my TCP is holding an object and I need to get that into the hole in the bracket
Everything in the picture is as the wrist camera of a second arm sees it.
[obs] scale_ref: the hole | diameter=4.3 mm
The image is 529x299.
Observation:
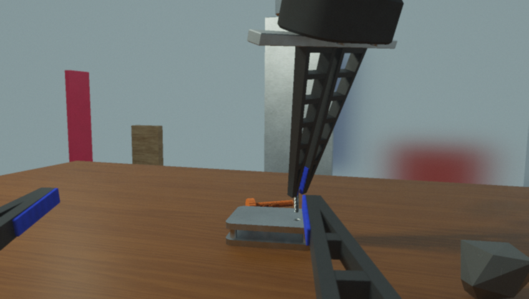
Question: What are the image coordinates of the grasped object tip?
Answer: (296, 211)
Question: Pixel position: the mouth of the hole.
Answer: (296, 219)
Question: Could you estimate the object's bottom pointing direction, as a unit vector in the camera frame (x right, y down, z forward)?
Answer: [0.02, 0.92, 0.39]
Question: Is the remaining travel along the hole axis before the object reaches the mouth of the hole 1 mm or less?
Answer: no
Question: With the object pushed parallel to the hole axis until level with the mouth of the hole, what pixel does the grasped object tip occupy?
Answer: (296, 220)
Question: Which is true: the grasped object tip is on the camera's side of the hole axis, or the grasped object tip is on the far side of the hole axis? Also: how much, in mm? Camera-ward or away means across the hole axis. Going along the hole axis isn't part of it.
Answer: Can't tell exactly from this view: probably between 9.0 mm to the camera's side and 2.0 mm to the far side. A closer look or another angle would help.
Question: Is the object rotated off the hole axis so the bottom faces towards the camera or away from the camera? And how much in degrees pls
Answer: Hard to tell from this view: probably between 19.0° towards and 26.0° away. A closer look or another angle would help.
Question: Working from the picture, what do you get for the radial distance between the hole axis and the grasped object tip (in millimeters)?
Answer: 1.0 mm
